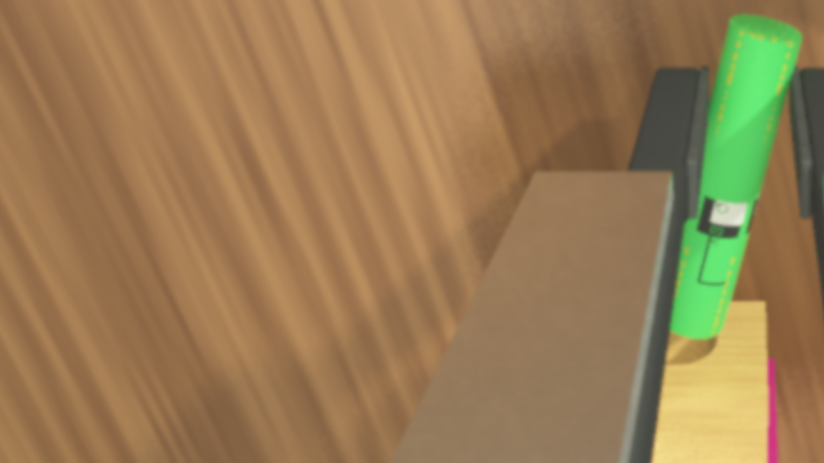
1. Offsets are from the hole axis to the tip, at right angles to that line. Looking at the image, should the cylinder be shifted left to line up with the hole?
Yes
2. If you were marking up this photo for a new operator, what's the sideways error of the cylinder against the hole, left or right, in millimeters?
Right, 3 mm
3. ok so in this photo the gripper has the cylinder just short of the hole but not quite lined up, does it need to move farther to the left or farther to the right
farther to the left
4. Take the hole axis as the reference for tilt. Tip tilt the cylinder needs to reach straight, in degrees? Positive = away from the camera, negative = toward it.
-2°
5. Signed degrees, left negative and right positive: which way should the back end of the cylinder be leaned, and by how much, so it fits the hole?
-13°
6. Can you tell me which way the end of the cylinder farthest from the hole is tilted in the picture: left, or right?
Right
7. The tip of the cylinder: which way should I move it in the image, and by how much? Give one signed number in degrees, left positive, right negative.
-13°
